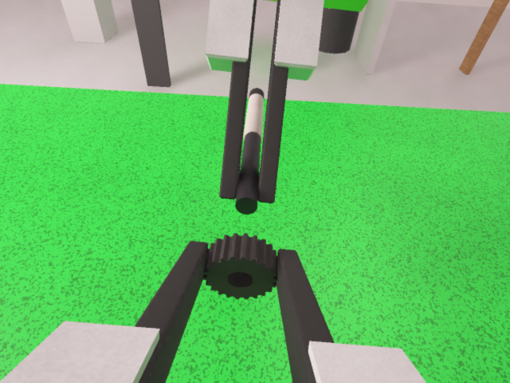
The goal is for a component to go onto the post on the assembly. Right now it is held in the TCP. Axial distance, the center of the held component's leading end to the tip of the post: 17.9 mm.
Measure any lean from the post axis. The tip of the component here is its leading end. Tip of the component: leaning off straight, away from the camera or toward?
Toward
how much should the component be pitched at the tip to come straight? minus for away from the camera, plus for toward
-2°
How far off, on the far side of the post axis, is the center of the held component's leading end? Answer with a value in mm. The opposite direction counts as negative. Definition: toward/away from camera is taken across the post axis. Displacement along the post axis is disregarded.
9.1
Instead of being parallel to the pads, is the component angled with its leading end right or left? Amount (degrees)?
0°
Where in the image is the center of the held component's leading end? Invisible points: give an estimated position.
[242, 256]
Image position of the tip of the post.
[246, 206]
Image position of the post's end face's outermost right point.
[257, 207]
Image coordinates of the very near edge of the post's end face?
[247, 197]
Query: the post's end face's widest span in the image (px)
22 px
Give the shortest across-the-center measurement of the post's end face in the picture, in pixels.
17 px
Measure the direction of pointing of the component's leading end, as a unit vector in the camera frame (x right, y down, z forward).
[0.05, -0.65, 0.76]
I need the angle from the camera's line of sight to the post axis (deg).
41°
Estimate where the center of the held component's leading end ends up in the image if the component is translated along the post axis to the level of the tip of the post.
[245, 222]
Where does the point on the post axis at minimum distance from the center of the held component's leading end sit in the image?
[243, 239]
